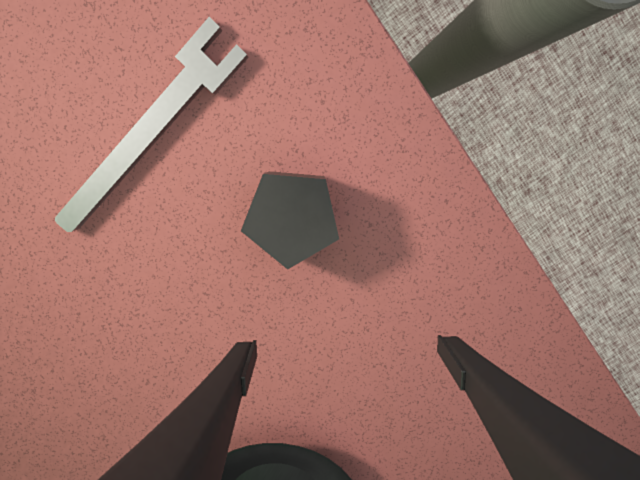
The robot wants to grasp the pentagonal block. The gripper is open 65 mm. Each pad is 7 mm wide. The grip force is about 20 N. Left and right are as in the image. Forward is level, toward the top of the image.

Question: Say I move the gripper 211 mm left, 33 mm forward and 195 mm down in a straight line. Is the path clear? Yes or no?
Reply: Yes
